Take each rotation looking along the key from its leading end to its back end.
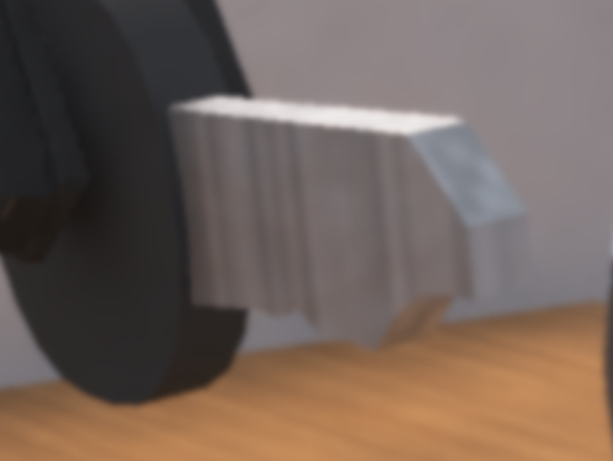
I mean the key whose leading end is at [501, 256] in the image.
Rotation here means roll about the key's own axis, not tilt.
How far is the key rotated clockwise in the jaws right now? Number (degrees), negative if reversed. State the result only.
-11
